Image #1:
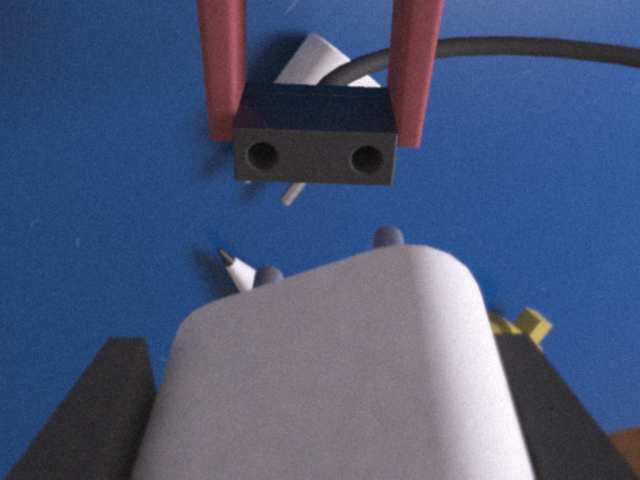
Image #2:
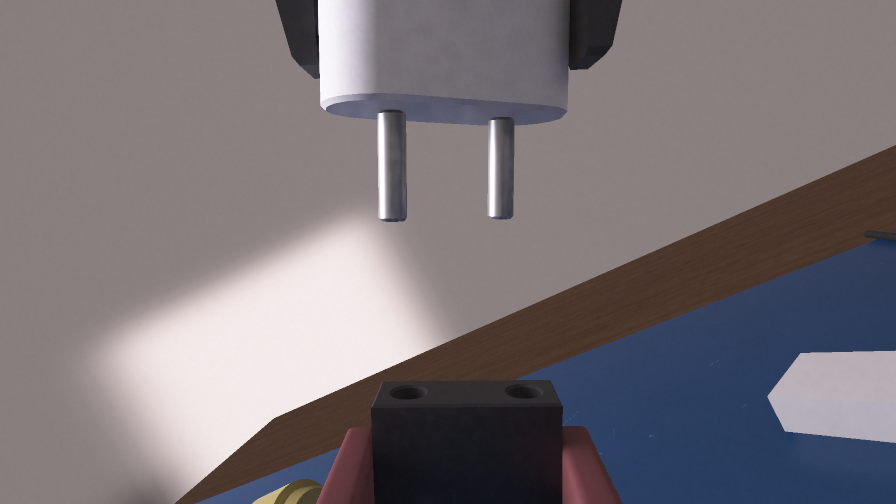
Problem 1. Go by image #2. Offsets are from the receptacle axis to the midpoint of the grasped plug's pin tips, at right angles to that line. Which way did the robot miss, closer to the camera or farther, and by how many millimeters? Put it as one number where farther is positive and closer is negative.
+2.0 mm
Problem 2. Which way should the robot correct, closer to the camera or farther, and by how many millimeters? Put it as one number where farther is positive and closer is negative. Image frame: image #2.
-2.0 mm
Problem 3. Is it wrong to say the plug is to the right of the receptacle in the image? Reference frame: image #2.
Yes
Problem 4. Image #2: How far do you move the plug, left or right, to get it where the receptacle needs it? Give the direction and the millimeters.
2.3 mm right
